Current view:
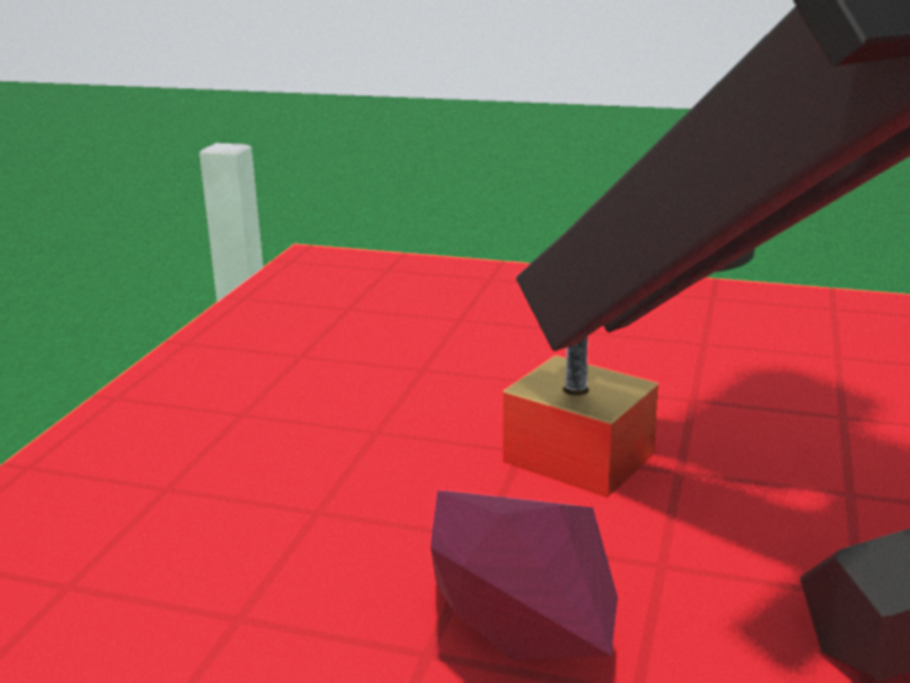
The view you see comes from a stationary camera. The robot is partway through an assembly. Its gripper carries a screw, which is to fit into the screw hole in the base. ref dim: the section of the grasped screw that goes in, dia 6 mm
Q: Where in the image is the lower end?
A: (576, 386)
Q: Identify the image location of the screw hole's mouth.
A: (575, 389)
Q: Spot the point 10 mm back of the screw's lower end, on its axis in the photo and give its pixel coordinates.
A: (577, 351)
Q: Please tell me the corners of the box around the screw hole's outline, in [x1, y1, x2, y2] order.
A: [562, 383, 589, 395]
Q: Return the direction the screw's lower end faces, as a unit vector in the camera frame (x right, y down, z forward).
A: [0.01, 0.94, 0.33]
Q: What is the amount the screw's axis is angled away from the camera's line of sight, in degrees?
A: 68
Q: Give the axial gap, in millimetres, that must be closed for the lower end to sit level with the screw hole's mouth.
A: 1 mm
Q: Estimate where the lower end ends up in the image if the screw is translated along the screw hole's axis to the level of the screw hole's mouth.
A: (576, 391)
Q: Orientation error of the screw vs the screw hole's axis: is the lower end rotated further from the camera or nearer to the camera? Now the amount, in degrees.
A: 5 degrees nearer
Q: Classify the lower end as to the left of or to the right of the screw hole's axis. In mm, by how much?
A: 0 mm
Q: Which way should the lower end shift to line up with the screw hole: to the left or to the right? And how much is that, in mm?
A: 0 mm
